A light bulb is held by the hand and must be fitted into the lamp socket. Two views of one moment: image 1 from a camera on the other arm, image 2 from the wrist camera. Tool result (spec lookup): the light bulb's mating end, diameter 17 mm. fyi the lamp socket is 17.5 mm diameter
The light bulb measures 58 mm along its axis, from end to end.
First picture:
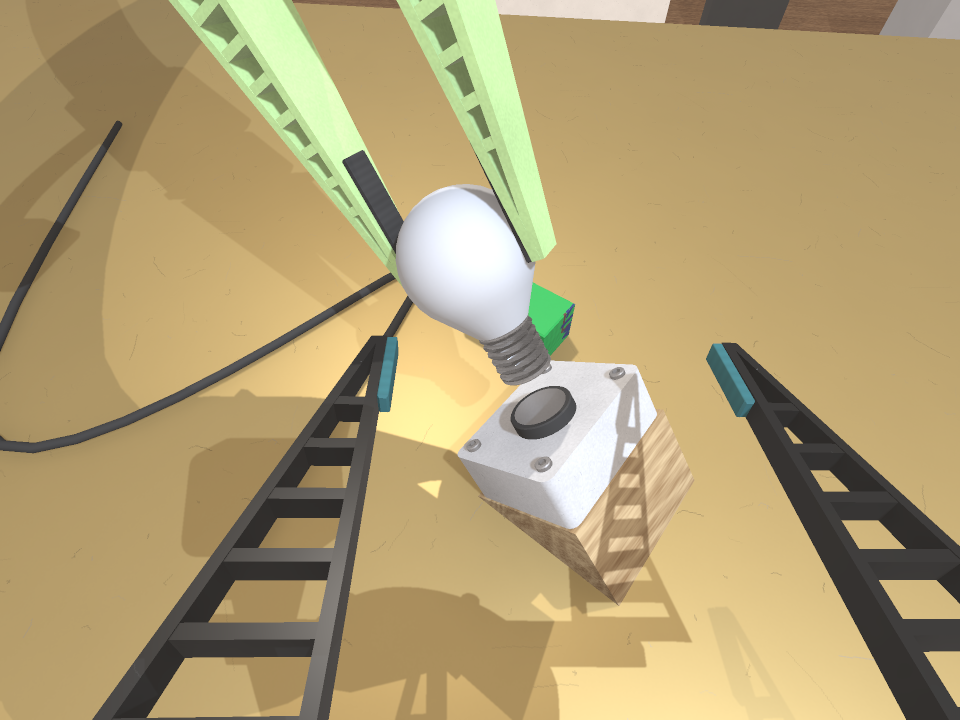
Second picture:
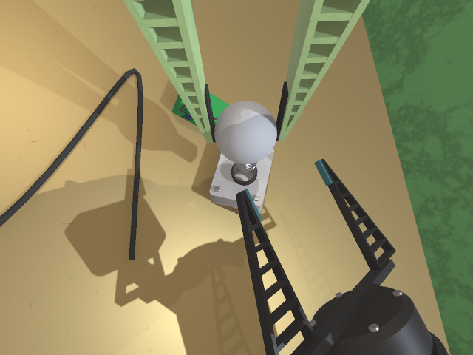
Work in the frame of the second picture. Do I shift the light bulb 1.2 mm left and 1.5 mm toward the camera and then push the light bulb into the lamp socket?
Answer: Yes. It's already straight, so go ahead.
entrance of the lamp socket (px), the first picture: (539, 406)
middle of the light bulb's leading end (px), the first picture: (526, 369)
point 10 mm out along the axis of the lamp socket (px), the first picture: (526, 381)
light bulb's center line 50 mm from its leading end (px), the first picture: (446, 222)
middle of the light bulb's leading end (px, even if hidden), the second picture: (245, 161)
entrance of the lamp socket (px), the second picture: (244, 171)
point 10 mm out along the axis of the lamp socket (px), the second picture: (244, 165)
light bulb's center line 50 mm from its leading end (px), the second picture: (245, 122)
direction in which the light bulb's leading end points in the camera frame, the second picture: [0.04, 0.40, 0.92]
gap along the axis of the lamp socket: 13.3 mm
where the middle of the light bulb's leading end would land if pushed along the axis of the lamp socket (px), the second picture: (245, 169)
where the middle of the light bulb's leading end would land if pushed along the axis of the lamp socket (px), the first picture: (544, 402)
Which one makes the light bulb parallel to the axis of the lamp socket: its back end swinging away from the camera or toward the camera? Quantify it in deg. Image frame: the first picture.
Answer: toward, 1 deg
